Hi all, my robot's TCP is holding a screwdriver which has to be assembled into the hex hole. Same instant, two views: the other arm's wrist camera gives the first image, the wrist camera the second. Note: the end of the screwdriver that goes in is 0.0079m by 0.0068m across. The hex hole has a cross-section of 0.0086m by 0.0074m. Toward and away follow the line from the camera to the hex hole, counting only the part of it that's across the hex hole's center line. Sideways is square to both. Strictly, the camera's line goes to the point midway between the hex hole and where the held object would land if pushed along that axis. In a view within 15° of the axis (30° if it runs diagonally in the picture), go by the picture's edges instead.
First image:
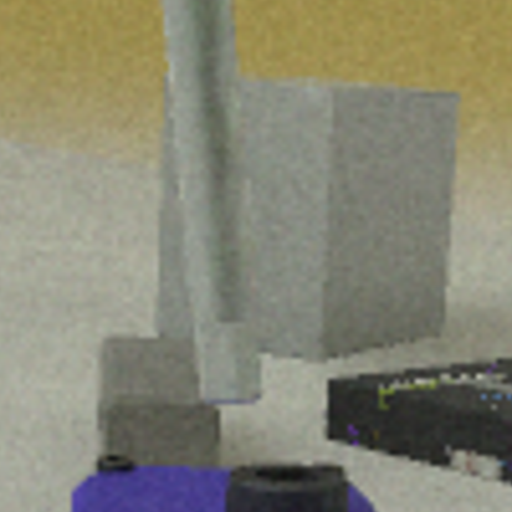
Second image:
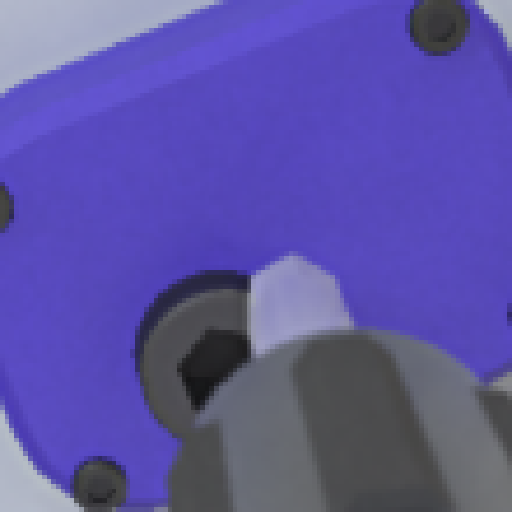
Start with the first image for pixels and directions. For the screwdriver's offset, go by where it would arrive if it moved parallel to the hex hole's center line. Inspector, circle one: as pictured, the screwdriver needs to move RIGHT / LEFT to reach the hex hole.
Right

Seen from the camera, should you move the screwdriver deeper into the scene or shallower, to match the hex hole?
Shallower

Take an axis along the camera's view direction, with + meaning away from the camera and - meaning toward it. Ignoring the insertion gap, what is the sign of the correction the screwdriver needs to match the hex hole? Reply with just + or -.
-

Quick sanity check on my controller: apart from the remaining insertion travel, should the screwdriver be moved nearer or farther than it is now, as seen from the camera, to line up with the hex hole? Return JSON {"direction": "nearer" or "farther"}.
{"direction": "nearer"}

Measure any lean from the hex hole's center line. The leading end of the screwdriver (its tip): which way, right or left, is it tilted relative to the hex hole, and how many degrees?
Right, 7°

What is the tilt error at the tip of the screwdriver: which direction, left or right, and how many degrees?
Right, 7°

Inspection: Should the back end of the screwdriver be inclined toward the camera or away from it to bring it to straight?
The back end should be inclined 3° away from the camera.

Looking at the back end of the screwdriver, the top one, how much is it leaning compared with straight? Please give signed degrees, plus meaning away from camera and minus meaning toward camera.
-3°

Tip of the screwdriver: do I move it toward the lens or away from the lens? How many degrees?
Toward the lens, 3°
